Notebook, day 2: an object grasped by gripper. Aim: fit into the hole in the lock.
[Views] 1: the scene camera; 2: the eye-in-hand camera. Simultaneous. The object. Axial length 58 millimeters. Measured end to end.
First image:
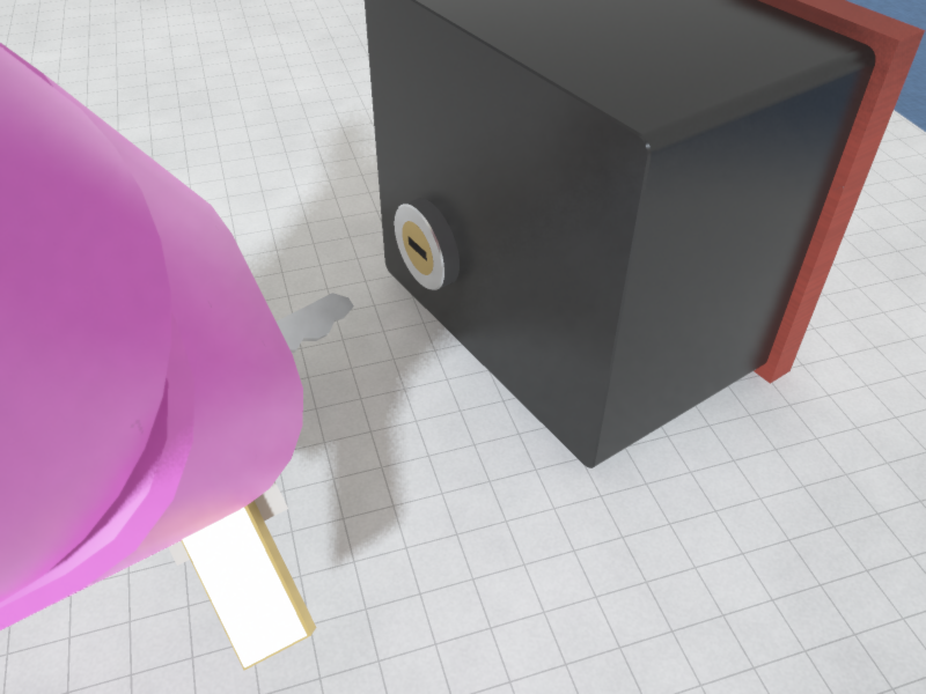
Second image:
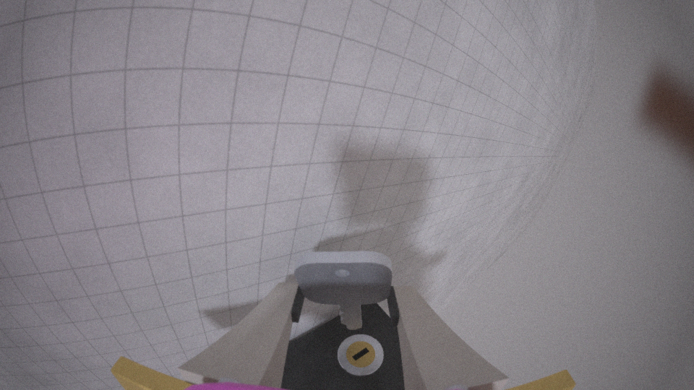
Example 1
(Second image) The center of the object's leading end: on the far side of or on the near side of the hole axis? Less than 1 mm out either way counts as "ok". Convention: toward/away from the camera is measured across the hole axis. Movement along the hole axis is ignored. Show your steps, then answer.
The second image: leading end at (352,327), hole at (360,354)
The first image: leading end at (349,303), hole at (417,248)
Let g be the gap along the axis, d the offset away from the second image's camera, and s the offset to the right in the second image
s ≈ -5.8 mm
In the second image it looks 11.3 mm out along the axis: 0.28 g + 0.96 d + 0.07 s = 11.3
In the first image it looks 20.7 mm out along the axis: 0.91 g + 0.41 d + 0.03 s = 20.7
Solving: g = 20.1 mm, d = 6.3 mm
Final answer: far side
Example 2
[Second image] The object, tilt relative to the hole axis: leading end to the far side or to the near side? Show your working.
Leading end at (352,327)
50 mm back along its center line: (343,272)
If it were straight, that would be at (358,264)
The difference has a component of 9.5 px to the near side
At about 2.85 px/mm, that's 9.5 / 2.85 = 3.3 mm
Its rear end leans asin(3.3 / 50) = 4° that way, so its leading end points to the far side
Final answer: far side
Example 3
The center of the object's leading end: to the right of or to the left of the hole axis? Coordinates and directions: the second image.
left
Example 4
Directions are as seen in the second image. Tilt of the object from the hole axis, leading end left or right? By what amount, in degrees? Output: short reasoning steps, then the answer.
Leading end at (352,327)
50 mm back along its center line: (343,272)
If it were straight, that would be at (358,264)
The difference has a component of 13.3 px left
At about 3.47 px/mm, that's 13.3 / 3.47 = 3.8 mm
Its rear end leans asin(3.8 / 50) = 4° that way, so its leading end points right
Final answer: right, 4°
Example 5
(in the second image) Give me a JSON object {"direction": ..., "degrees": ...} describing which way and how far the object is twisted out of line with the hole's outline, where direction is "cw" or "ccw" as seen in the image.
{"direction": "cw", "degrees": 37}
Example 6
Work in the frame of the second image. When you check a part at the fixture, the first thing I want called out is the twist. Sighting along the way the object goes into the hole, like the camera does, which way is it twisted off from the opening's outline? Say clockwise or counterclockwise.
clockwise
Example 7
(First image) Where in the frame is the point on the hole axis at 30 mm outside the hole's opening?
(309,292)
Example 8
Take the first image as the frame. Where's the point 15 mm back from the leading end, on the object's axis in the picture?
(298,330)
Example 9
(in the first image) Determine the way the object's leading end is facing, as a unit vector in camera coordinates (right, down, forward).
[0.76, -0.46, 0.47]
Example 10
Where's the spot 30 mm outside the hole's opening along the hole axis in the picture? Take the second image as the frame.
(365,334)
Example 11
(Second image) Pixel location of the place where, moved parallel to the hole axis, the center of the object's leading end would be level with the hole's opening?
(351,340)
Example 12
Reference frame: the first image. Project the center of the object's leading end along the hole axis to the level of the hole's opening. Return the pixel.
(417,274)
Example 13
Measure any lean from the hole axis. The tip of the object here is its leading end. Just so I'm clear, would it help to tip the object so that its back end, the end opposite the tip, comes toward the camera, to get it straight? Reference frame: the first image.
No
